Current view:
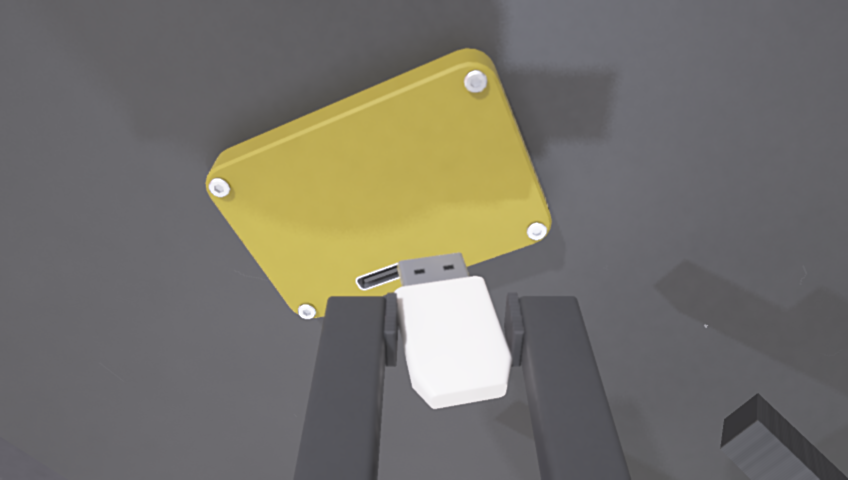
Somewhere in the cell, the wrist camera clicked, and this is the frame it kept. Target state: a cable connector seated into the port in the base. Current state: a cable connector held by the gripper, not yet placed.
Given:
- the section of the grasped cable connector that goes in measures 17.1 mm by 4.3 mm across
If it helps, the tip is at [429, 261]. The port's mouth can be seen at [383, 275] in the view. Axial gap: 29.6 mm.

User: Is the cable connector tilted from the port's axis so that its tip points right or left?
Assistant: Left
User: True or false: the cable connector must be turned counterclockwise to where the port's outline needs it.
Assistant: True
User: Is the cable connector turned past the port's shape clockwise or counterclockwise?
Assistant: clockwise
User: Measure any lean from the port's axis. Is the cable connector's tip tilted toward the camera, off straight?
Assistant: Yes.
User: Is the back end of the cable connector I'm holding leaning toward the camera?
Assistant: No.
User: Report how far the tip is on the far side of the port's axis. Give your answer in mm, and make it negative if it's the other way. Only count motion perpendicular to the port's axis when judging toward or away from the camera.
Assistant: -28.3
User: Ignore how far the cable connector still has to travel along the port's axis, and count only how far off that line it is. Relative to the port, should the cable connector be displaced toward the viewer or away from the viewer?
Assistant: Away from the viewer
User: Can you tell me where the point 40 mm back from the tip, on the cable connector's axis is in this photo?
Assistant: [468, 394]
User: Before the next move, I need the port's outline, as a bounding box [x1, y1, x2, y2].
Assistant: [355, 261, 412, 290]
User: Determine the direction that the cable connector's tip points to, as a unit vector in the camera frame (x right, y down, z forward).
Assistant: [-0.21, -0.71, 0.68]
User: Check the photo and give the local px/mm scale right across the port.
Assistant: 3.1
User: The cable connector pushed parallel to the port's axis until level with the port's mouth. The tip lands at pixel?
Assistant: [429, 202]
